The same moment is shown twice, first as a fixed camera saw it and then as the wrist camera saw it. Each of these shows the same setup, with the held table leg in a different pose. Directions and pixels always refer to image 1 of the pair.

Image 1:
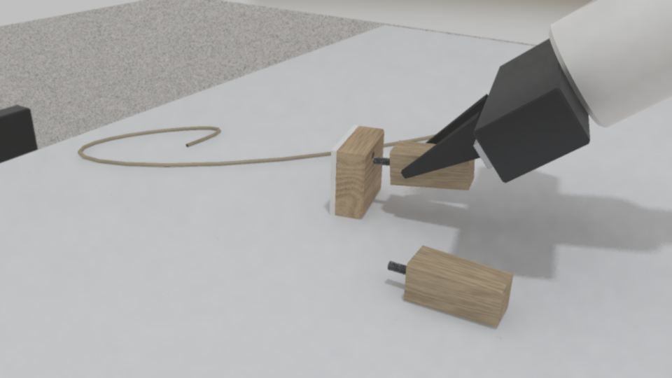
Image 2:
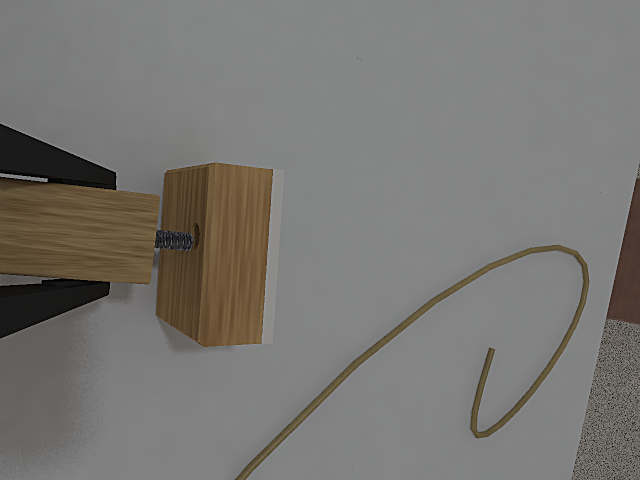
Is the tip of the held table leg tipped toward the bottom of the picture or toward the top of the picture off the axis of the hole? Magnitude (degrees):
Down, 3°
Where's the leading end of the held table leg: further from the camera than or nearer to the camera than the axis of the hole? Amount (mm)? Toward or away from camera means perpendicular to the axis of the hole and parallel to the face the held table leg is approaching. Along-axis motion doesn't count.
Further, 3 mm
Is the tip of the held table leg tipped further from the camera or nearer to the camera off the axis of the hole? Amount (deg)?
Further, 5°
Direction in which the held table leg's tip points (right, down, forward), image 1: [-0.93, -0.10, 0.35]

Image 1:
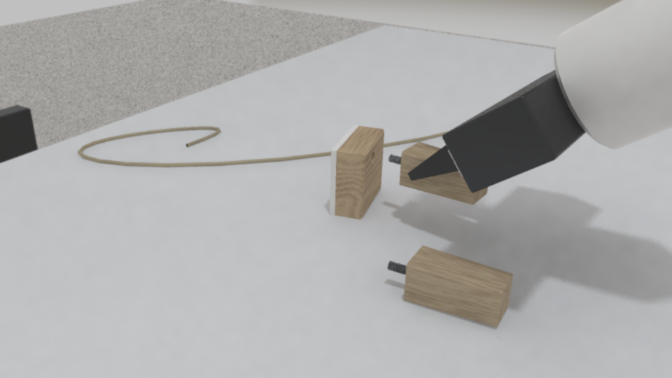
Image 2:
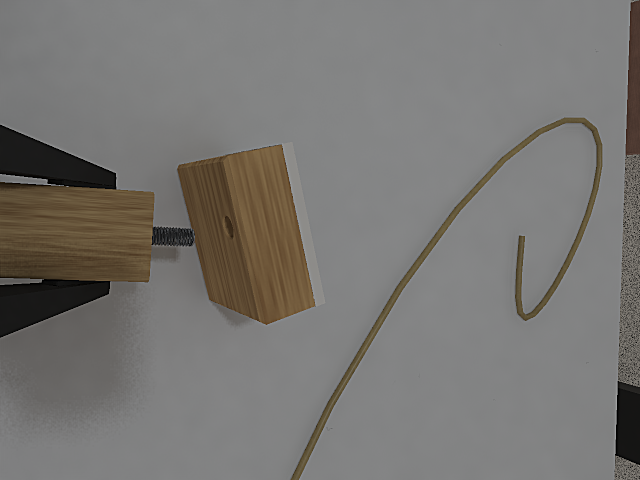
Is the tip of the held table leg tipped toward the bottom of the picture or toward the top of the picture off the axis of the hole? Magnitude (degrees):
Up, 7°
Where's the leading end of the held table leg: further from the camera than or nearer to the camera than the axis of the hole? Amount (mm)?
Nearer, 1 mm
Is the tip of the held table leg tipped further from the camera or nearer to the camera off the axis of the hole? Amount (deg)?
Further, 17°
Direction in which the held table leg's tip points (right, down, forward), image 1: [-0.81, -0.27, 0.52]

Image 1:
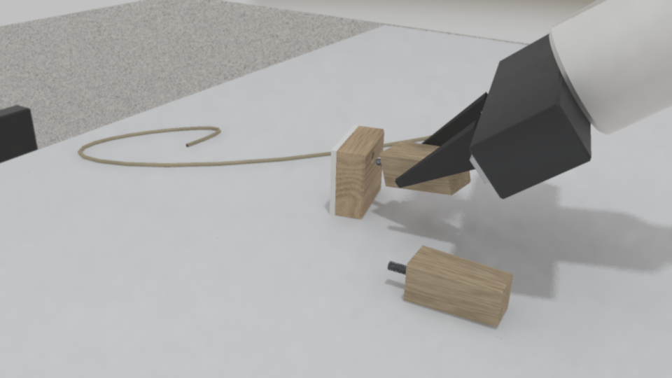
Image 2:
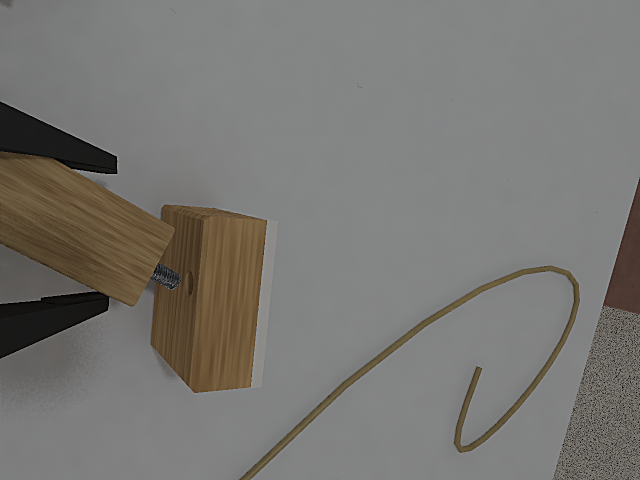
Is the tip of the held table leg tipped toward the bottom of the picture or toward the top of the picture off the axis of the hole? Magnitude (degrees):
0°
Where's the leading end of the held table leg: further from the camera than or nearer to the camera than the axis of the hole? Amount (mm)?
Further, 1 mm
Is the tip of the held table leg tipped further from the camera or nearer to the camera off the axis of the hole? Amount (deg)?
Further, 29°
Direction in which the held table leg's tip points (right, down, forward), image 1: [-0.70, -0.13, 0.71]

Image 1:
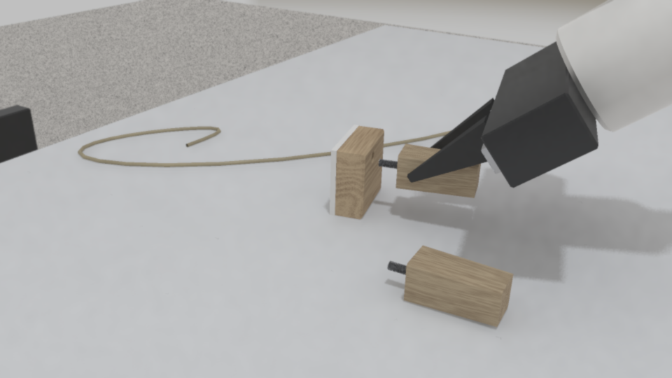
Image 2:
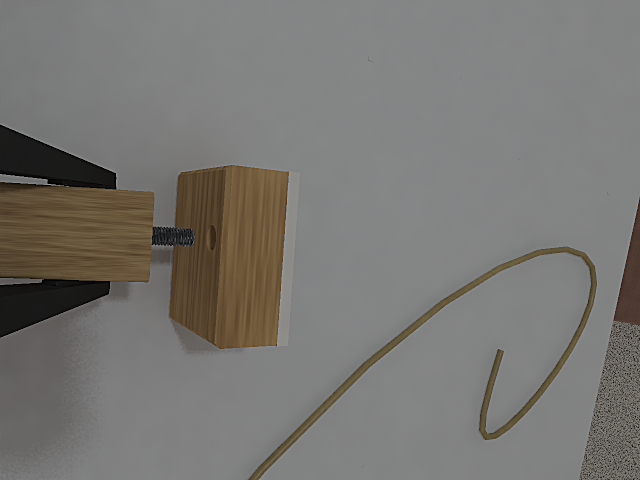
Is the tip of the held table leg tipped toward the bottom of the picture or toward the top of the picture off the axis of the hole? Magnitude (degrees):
0°
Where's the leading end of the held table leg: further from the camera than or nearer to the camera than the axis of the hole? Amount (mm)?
Further, 2 mm
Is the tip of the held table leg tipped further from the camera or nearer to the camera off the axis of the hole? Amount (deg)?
0°
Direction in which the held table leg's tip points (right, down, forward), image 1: [-0.95, -0.15, 0.27]

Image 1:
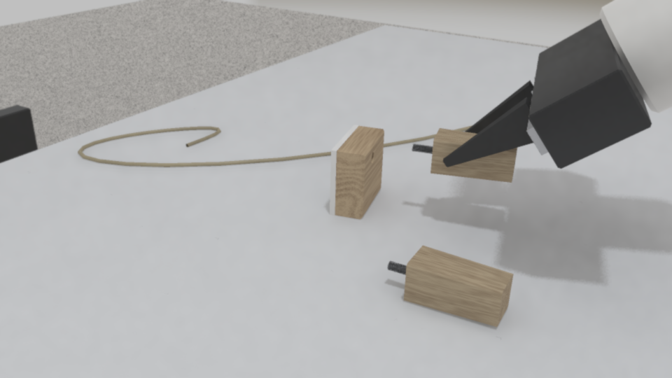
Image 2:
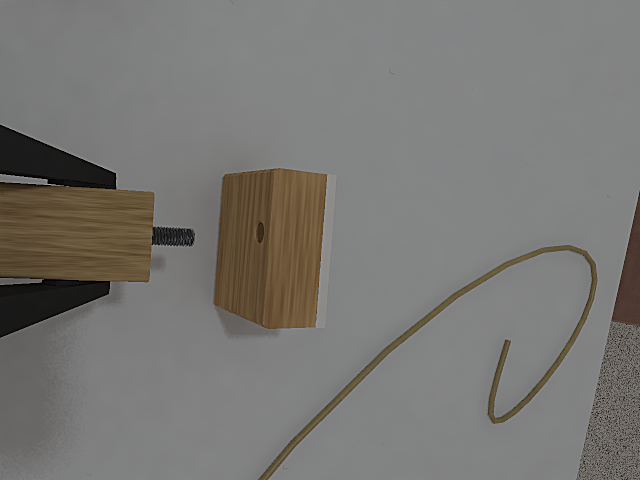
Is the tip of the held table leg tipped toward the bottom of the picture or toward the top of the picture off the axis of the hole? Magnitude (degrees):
0°
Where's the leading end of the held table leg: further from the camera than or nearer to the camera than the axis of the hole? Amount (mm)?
Nearer, 2 mm
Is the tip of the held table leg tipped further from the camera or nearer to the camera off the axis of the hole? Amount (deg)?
0°
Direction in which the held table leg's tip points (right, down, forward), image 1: [-0.95, -0.15, 0.26]

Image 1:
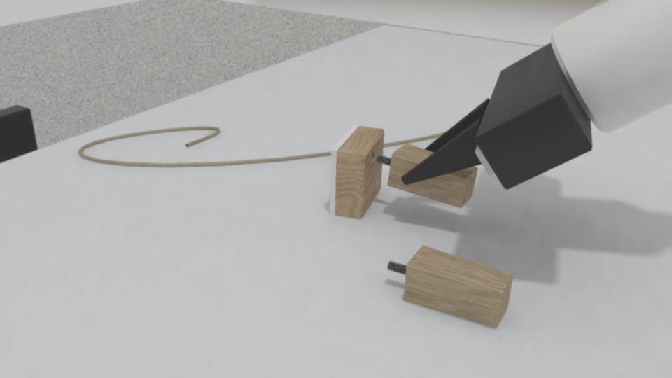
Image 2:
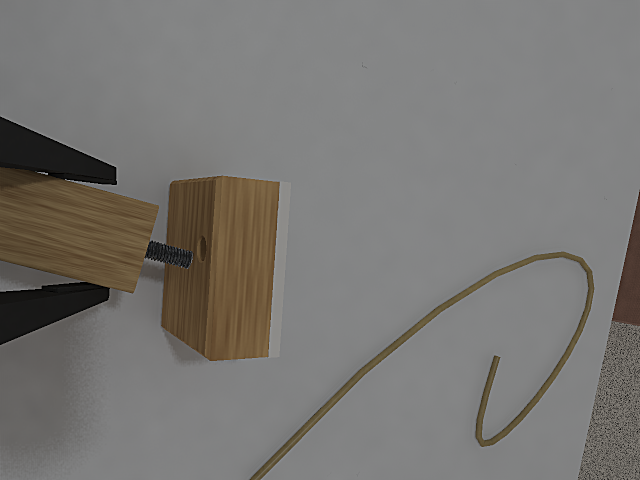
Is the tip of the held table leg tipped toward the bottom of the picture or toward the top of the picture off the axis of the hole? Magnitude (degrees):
Up, 9°
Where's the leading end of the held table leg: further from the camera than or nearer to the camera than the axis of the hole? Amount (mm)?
Further, 4 mm
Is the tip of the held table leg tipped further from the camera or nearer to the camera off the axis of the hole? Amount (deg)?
Further, 10°
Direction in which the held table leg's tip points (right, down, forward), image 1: [-0.85, -0.31, 0.42]
